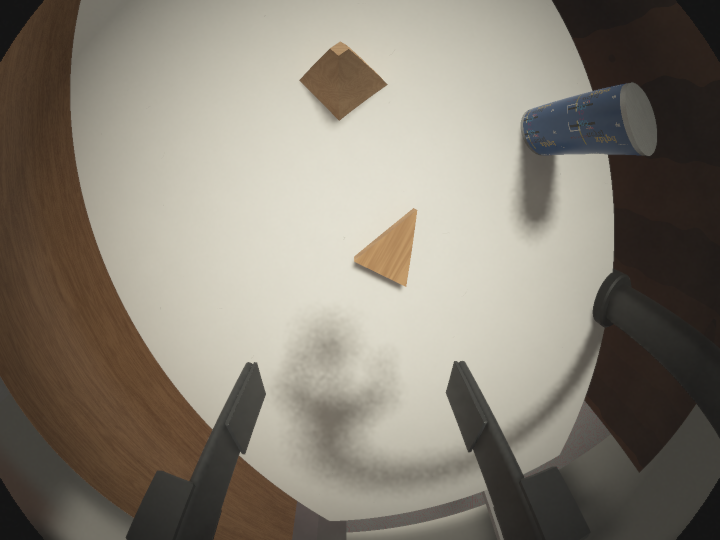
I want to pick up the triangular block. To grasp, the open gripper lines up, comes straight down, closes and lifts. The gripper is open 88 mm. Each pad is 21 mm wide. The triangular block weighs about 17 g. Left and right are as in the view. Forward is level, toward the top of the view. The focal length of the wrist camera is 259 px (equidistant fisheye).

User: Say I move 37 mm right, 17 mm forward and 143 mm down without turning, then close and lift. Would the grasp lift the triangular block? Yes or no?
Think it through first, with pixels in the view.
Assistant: Open fingertips: (346, 256) and (439, 256)
Their height above the table: 6 mm
Way in: clear.
The fingers overlap it by 9 mm from their tips.
Width at the pads: 50 mm
Once gripped, the pads press on it head-on.
Weight: about 17 g
Center of mass: (391, 251), 9 mm horizontally from the middle of where it's gripped
The pads can hold that.
Answer: Yes
